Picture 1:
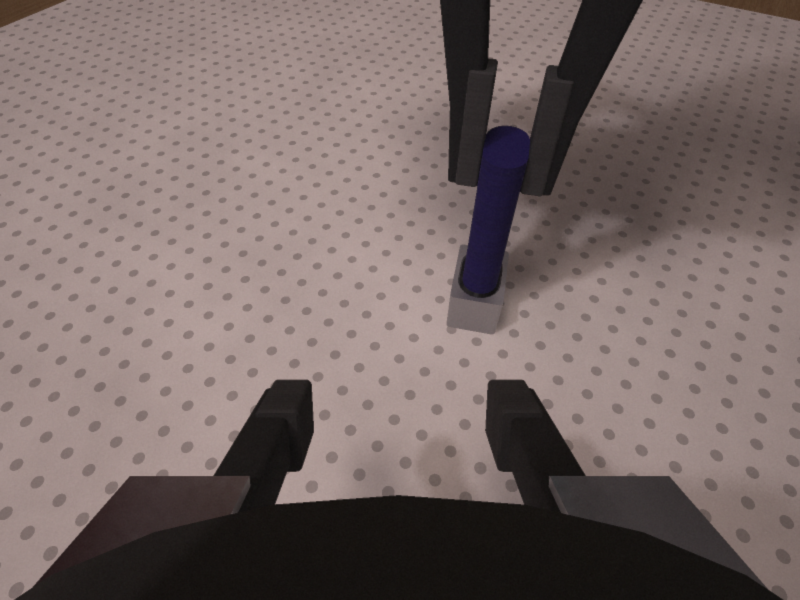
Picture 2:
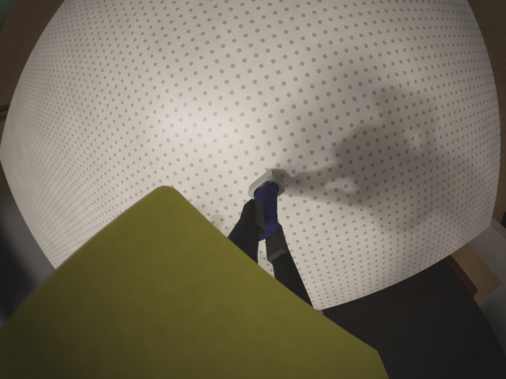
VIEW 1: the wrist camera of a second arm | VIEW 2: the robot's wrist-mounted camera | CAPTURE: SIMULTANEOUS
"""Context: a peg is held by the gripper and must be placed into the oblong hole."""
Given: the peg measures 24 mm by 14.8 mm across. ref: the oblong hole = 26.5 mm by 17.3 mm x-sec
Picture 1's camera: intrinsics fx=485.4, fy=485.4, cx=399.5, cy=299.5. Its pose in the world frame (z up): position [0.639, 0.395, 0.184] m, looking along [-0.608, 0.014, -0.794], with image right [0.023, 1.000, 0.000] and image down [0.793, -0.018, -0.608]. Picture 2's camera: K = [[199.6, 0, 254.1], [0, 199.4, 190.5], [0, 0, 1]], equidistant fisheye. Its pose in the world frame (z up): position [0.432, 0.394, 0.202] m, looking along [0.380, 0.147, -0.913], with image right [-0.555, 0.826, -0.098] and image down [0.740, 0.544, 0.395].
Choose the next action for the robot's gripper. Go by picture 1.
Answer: It's lined up and straight, so guide it straight in.
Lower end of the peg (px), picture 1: [481, 272]
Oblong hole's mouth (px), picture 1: [480, 273]
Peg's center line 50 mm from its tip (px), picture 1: [499, 179]
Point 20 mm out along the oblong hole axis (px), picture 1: [487, 241]
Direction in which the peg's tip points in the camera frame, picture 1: [0.00, 0.61, 0.79]
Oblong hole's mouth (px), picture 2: [266, 192]
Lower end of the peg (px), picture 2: [265, 192]
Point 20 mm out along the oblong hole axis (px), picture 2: [265, 201]
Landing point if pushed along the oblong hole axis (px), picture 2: [266, 192]
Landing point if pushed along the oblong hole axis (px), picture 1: [480, 273]
